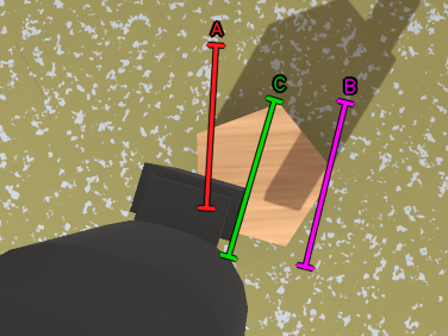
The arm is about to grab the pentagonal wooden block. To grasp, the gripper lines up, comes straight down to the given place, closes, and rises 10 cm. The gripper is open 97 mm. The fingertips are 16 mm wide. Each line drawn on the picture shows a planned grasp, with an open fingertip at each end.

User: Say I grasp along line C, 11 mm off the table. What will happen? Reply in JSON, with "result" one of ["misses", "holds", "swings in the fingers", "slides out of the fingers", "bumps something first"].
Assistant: {"result": "holds"}
